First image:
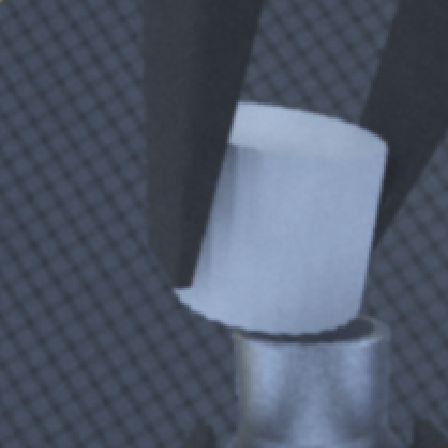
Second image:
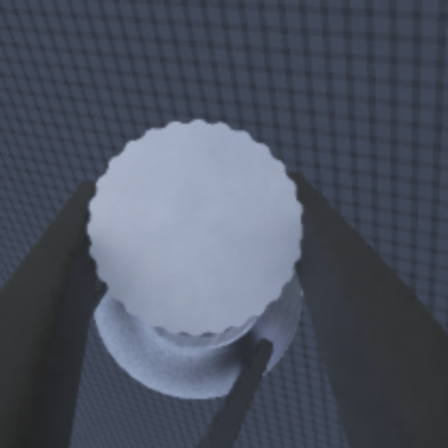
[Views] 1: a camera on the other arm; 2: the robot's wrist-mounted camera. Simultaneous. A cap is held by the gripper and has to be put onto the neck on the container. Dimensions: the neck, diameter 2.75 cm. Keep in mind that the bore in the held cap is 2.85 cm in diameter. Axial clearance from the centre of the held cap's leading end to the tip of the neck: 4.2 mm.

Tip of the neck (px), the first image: (311, 327)
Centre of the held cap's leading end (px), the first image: (268, 292)
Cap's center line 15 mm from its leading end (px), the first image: (276, 209)
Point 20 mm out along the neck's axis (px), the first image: (308, 205)
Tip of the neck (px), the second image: (200, 280)
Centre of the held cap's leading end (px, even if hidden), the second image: (192, 217)
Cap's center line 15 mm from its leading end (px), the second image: (194, 223)
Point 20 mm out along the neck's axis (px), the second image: (202, 271)
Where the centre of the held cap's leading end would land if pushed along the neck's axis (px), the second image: (191, 220)
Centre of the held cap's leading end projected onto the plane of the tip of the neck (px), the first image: (269, 315)
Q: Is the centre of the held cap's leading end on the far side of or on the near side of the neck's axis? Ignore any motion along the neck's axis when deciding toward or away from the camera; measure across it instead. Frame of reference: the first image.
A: Far side
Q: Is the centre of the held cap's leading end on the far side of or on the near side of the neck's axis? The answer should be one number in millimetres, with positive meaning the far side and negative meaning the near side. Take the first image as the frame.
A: +10
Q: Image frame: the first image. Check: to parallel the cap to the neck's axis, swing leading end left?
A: No
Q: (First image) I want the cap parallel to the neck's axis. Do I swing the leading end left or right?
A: Right
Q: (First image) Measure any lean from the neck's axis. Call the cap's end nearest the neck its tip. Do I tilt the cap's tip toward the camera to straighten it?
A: Yes.
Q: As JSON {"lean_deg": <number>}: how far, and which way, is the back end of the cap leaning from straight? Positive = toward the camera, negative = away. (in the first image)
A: {"lean_deg": 11}
